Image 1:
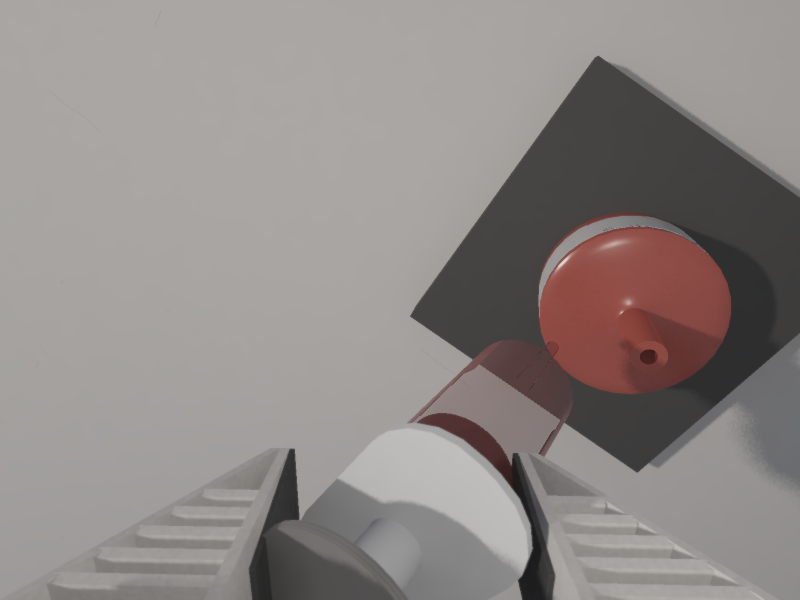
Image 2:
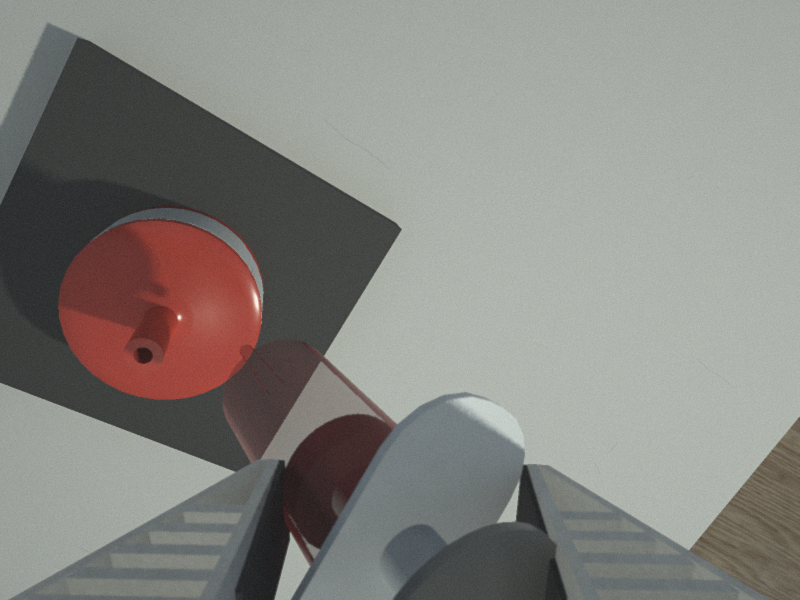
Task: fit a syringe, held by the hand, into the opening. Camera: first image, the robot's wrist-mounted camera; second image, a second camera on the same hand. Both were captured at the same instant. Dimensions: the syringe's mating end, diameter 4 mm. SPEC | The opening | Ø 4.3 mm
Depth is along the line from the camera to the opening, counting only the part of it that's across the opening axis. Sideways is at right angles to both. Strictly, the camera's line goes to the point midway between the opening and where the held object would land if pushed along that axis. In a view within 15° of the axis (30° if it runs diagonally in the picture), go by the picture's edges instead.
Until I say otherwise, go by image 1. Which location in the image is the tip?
[552, 346]
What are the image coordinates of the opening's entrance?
[648, 356]
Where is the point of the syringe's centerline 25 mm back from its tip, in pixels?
[519, 388]
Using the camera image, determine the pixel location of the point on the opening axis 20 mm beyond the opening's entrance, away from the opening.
[666, 397]
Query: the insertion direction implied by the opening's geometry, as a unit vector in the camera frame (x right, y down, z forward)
[0.22, -0.36, 0.91]
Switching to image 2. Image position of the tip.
[246, 350]
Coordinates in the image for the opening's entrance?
[143, 355]
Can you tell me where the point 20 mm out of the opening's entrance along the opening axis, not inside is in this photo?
[122, 395]
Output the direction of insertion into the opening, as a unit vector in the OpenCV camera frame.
[-0.20, -0.33, 0.92]
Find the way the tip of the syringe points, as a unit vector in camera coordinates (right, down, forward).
[-0.50, -0.29, 0.82]
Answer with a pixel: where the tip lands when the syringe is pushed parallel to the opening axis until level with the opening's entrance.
[246, 349]
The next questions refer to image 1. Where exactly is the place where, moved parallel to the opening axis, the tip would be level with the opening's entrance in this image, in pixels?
[552, 345]
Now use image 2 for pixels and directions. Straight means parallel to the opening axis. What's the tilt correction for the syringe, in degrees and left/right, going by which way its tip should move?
17° right
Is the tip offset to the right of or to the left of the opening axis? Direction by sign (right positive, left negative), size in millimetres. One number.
22.4
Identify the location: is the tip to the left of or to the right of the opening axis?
Right
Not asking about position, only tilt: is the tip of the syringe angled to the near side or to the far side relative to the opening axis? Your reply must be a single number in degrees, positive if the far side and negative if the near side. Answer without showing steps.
7
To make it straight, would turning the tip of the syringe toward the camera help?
Yes
